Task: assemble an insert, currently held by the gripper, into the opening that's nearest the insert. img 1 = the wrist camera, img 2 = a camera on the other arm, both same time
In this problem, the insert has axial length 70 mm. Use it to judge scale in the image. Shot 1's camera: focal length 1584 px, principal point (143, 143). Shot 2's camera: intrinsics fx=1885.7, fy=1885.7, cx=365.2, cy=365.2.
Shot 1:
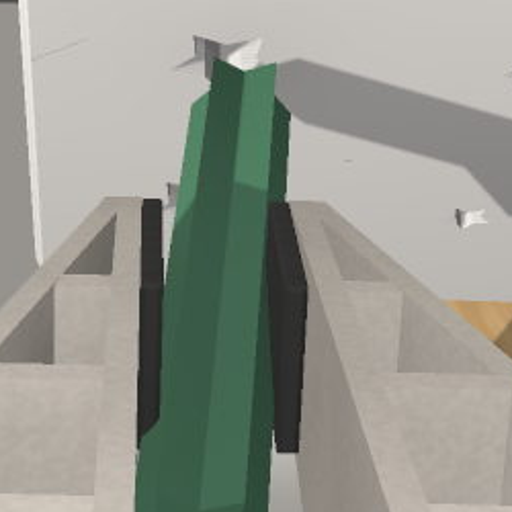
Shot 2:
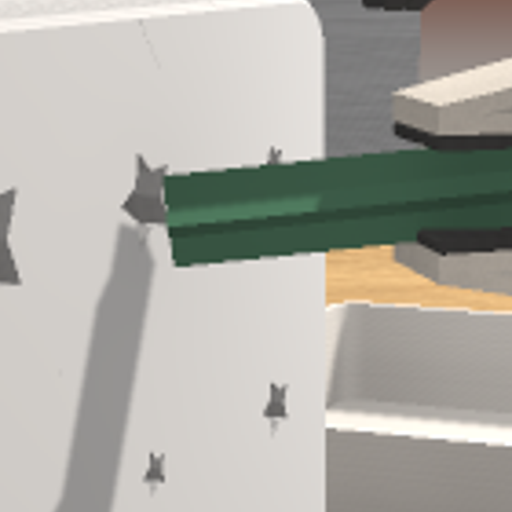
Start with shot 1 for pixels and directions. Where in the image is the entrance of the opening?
(224, 62)
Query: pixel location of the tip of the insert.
(242, 95)
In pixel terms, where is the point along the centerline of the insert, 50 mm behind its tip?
(213, 377)
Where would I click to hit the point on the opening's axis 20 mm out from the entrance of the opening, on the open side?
(225, 206)
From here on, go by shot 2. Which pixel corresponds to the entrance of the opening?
(147, 200)
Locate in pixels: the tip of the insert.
(169, 219)
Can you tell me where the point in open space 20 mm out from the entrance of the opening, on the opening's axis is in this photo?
(284, 208)
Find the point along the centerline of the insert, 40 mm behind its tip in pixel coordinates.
(471, 187)
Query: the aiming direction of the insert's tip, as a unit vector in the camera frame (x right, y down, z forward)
[-0.99, 0.11, -0.01]
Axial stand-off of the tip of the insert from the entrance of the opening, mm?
3.8 mm
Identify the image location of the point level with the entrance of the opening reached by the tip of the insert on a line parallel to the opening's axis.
(143, 217)
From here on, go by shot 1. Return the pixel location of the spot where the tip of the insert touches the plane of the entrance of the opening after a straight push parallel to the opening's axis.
(241, 68)
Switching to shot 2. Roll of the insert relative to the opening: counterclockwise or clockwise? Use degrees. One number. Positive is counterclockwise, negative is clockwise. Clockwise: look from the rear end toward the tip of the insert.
+1
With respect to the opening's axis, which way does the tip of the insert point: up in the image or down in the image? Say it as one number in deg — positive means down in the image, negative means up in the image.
+10
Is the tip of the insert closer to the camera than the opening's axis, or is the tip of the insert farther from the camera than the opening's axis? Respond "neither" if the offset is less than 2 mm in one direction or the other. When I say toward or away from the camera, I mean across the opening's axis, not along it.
neither
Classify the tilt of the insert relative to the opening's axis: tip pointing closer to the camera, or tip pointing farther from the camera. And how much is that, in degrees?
closer, 24°
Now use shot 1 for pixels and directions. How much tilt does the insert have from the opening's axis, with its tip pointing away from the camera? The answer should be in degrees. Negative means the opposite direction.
+25
